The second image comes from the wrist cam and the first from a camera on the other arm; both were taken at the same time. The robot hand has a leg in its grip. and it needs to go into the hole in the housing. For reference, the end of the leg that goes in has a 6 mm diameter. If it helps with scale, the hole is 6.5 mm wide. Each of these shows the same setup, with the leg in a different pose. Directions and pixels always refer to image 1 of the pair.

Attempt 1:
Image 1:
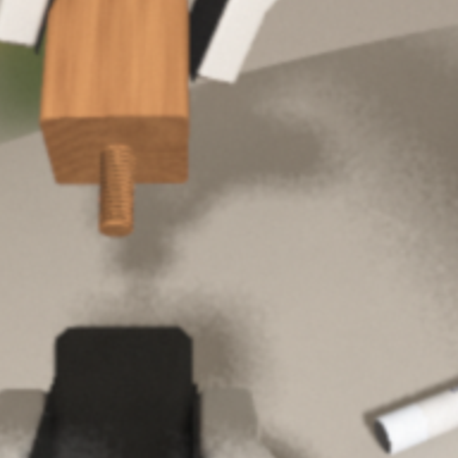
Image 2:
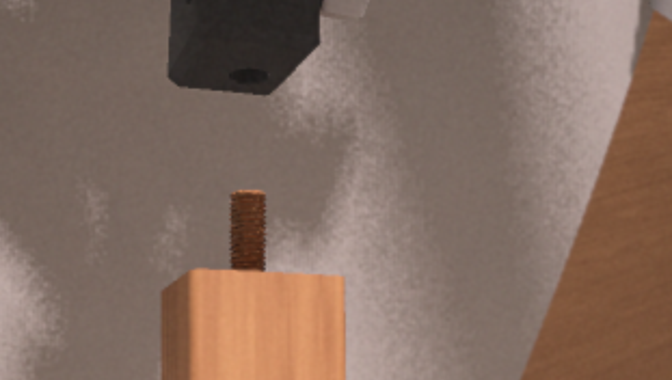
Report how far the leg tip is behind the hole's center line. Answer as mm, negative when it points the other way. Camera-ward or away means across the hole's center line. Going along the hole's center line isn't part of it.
0.0
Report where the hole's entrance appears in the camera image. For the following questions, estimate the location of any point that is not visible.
(113, 351)
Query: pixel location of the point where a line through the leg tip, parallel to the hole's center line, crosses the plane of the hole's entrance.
(113, 351)

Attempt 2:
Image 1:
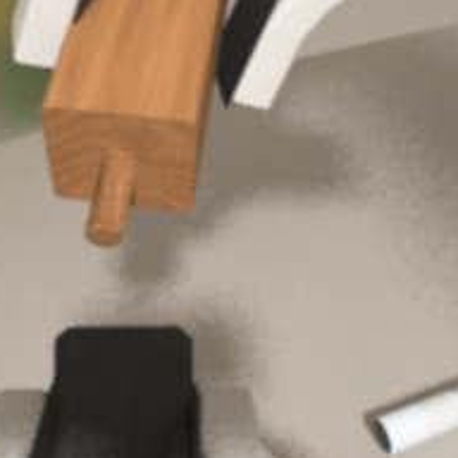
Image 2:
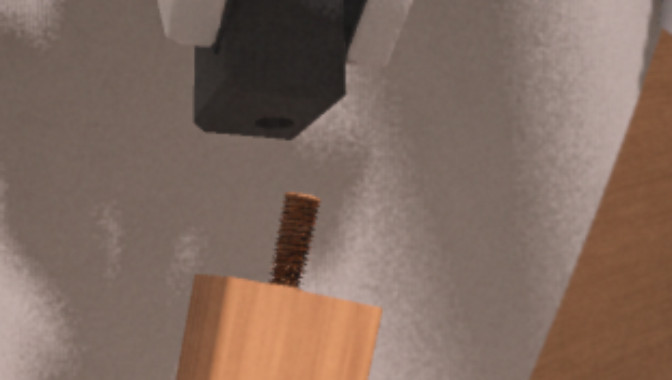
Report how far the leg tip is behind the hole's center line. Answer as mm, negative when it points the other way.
-9.8
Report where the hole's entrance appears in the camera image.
(113, 351)
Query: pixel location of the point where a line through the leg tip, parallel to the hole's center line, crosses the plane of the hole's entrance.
(99, 332)

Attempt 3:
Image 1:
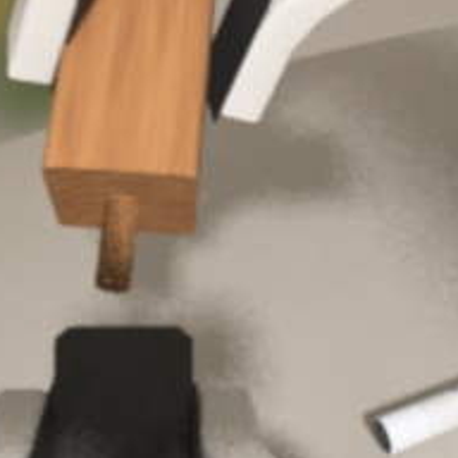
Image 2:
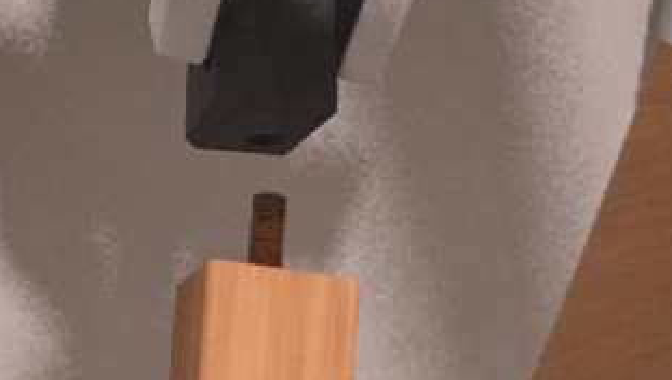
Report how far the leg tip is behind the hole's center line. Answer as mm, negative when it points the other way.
-1.4
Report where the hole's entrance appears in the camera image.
(113, 351)
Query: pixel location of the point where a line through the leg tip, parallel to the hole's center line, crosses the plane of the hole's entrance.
(110, 349)

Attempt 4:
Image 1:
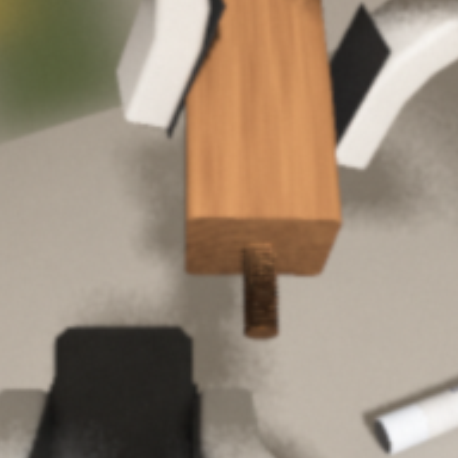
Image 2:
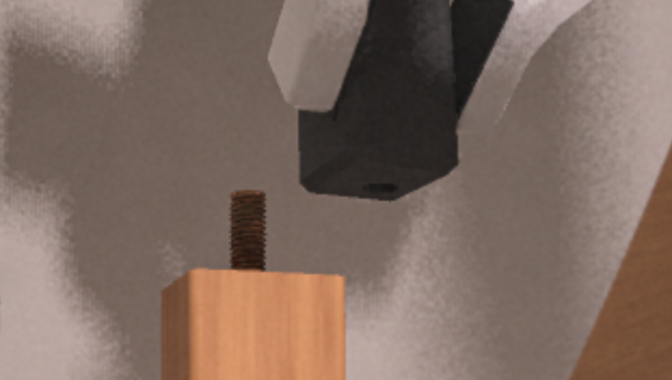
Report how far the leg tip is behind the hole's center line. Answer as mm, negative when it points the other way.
1.0
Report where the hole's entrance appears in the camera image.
(113, 351)
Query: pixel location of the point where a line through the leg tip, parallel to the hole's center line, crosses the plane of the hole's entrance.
(262, 352)

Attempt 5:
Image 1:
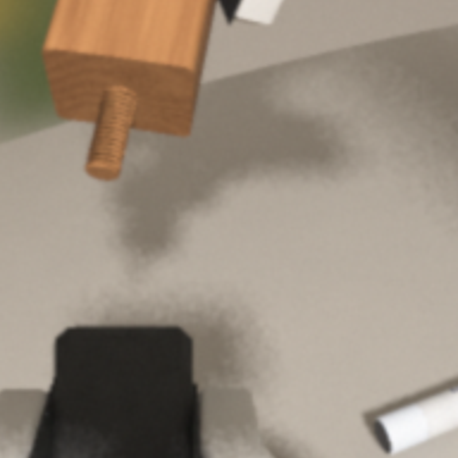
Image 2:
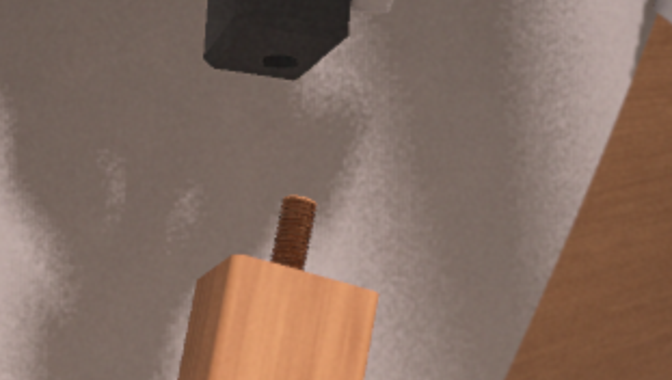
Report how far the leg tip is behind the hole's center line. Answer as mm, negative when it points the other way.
-7.1
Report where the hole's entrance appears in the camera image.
(113, 351)
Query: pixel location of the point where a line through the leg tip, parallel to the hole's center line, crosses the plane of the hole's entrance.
(96, 337)
